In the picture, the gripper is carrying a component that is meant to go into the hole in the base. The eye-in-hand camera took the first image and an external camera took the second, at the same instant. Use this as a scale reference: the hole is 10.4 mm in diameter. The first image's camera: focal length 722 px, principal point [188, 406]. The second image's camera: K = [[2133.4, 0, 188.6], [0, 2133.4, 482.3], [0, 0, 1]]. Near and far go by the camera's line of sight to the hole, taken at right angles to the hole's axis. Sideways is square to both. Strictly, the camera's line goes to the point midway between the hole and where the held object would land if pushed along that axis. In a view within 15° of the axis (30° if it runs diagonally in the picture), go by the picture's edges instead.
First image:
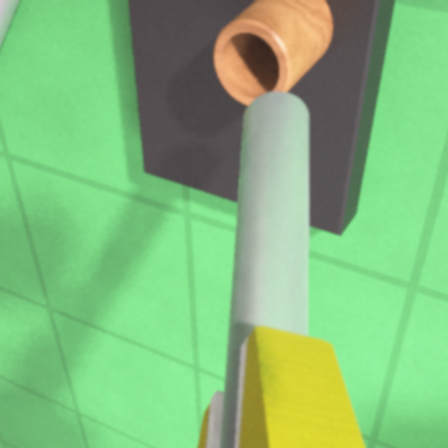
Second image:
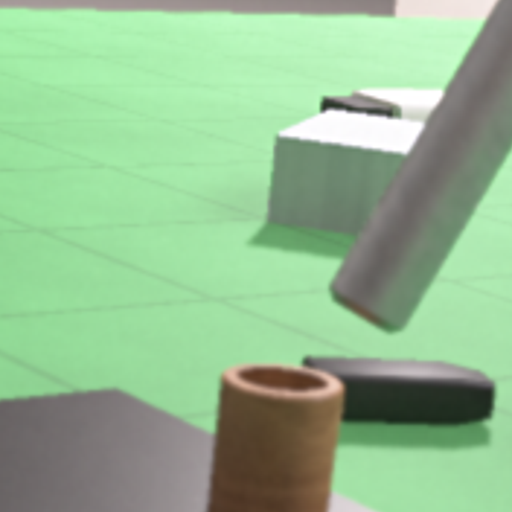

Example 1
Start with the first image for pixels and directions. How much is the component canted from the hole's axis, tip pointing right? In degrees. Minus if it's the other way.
-24
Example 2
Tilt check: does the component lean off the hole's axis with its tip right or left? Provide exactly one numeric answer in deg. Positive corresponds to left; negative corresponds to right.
+24
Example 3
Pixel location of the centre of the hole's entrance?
[250, 66]
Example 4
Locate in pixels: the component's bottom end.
[276, 114]
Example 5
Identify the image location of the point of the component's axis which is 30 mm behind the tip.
[270, 263]
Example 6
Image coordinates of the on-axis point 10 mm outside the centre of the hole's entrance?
[219, 95]
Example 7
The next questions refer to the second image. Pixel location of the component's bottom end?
[360, 317]
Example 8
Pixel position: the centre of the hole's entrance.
[282, 379]
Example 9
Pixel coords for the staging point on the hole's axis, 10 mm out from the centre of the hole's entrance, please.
[292, 291]
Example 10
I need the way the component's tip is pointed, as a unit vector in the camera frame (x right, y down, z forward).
[-0.50, 0.85, 0.13]
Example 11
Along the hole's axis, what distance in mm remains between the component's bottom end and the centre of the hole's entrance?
7 mm
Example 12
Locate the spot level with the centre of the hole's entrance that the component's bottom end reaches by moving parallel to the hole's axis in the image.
[352, 378]
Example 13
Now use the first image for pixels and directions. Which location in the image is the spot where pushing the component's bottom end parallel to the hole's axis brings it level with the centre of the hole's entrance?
[296, 93]
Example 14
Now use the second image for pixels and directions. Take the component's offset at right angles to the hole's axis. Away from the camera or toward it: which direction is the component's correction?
Toward the camera.
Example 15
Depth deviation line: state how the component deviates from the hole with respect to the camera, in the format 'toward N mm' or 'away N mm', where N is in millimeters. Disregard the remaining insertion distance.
away 4 mm
